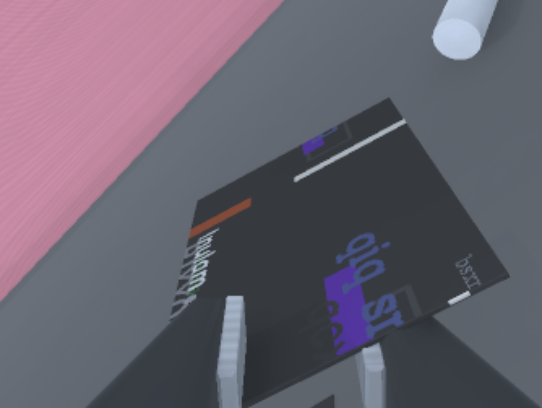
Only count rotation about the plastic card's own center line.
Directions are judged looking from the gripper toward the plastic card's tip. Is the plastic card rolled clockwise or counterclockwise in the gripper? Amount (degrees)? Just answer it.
Counterclockwise, 27°
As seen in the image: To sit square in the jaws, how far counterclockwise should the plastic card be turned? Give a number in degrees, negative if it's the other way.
-27
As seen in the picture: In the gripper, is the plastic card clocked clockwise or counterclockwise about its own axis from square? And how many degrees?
Counterclockwise, 27°
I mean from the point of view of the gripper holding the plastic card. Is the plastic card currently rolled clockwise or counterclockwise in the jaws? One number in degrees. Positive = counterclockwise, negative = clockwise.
27
